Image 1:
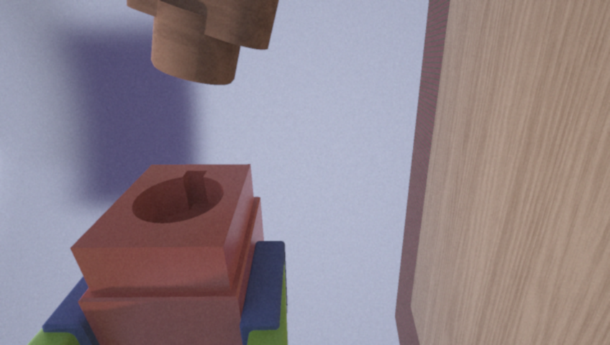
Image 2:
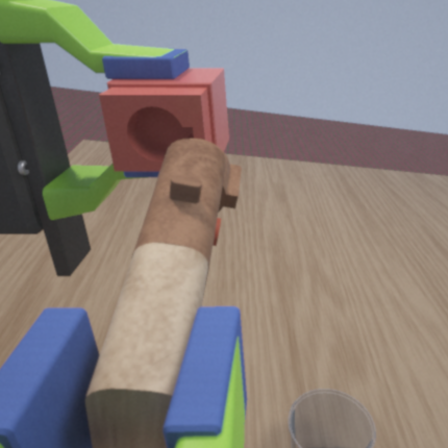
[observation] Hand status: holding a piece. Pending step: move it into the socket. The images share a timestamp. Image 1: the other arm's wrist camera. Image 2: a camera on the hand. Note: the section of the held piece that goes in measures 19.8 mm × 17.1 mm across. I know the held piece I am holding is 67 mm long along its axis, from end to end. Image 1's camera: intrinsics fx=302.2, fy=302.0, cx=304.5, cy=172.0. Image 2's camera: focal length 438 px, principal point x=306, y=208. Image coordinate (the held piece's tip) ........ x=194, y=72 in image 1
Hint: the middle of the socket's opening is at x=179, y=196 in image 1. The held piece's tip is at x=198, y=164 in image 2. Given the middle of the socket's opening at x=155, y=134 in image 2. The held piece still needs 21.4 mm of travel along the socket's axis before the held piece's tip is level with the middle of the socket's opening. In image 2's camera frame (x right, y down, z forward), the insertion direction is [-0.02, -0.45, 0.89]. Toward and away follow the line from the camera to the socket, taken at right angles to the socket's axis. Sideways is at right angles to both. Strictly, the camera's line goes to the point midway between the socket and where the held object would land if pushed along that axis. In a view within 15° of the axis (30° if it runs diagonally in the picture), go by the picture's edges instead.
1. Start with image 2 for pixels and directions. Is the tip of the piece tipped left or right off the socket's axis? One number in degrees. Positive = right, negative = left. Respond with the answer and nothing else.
-1

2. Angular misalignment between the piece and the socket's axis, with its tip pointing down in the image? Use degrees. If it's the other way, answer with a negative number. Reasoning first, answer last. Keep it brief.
Tip at x=198, y=164
50 mm back along its center line: x=158, y=332
If it were straight, that would be at x=138, y=274
The difference has a component of 67.7 px down in the image
At about 4.7 px/mm, that's 67.7 / 4.7 = 14.4 mm
Its rear end leans asin(14.4 / 50) = 17° that way, so its tip points up in the image
So: -17

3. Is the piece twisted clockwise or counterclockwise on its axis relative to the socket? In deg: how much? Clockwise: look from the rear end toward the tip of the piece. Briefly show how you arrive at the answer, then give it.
Across its tip, its midline runs from x=161, y=157 to x=233, y=170
Matched to the socket, that would run from x=162, y=164 to x=233, y=163
So it's rolled about 14° clockwise
So: Clockwise, 14°

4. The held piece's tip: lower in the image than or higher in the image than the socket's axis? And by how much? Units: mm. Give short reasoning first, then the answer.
Tip at x=198, y=164, socket at x=155, y=134
Gap along the axis ≈ 21.4 mm
Pushed straight in, it lands at x=211, y=139
Its miss has a component of 4.9 px down in the image
Scale that way ≈ 3.17 px/mm
Offset = 4.9 / 3.17 = 1.5 mm
So: Lower, 1.5 mm

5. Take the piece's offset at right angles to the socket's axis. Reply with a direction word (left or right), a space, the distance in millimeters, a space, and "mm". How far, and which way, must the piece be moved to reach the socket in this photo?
left 16.9 mm
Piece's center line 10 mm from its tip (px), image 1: x=200, y=23
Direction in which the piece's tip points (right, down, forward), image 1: [-0.29, 0.85, 0.43]
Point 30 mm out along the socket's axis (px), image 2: x=121, y=171
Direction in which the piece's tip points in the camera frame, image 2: [-0.03, -0.69, 0.73]
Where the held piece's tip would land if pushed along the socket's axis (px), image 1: x=209, y=160
